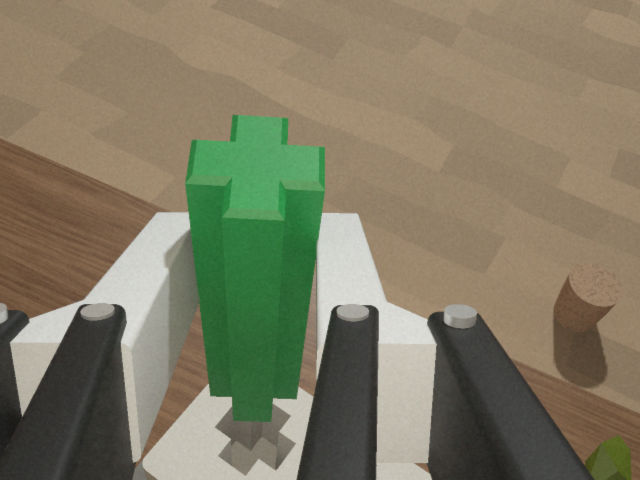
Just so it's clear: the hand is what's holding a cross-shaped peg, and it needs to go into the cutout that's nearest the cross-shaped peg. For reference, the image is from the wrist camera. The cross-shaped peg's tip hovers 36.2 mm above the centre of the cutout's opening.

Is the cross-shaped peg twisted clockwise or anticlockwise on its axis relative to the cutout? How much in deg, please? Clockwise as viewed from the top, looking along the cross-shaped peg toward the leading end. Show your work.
Across its leading end, its midline runs from x=216, y=380 to x=292, y=383
Matched to the cutout, that would run from x=224, y=361 to x=285, y=403
So it's rolled about 34° anticlockwise
=> 34 deg anticlockwise

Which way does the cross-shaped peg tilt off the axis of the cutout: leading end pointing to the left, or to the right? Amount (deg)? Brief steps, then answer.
Leading end at x=254, y=382
50 mm back along its center line: x=255, y=292
If it were straight, that would be at x=258, y=284
The difference has a component of 2.3 px to the left
At about 4.35 px/mm, that's 2.3 / 4.35 = 0.5 mm
Its top leans asin(0.5 / 50) = 1° that way, so its leading end points to the right
=> 1 deg right

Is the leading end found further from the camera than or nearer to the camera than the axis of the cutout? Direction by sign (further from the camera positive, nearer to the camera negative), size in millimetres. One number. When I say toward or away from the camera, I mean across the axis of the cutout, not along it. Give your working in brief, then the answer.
Leading end at x=254, y=382, cutout at x=255, y=435
Gap along the axis ≈ 36.2 mm
Pushed straight in, it lands at x=252, y=432
Its miss has a component of 3.3 px further from the camera
Scale that way ≈ 2.92 px/mm
Offset = 3.3 / 2.92 = 1.1 mm
=> 1.1

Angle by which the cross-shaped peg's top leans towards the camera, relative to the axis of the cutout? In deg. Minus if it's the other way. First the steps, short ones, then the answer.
If it were straight, the cross-shaped peg would be seen about 26° from end-on
It's seen about 24° from end-on
Its top leans 26 - 24 = 2° nearer to the camera, so its leading end points further from the camera
=> 2

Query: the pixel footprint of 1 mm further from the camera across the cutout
2.9

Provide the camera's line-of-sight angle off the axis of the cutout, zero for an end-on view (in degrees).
22

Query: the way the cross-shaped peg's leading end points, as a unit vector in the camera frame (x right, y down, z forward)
[-0.08, 0.58, 0.81]

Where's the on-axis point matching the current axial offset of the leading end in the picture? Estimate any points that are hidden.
x=257, y=385
